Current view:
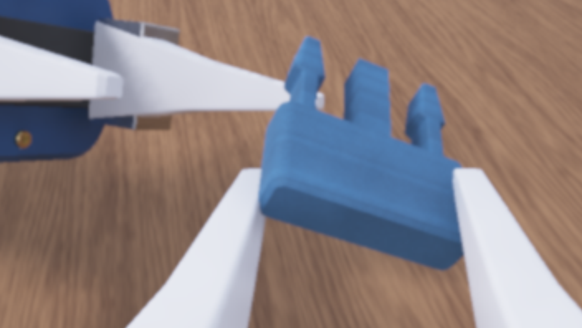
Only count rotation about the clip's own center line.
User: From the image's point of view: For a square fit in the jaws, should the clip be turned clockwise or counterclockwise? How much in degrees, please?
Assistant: counterclockwise, 26°

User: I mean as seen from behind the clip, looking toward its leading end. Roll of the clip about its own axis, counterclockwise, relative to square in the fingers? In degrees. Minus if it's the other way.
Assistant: -26
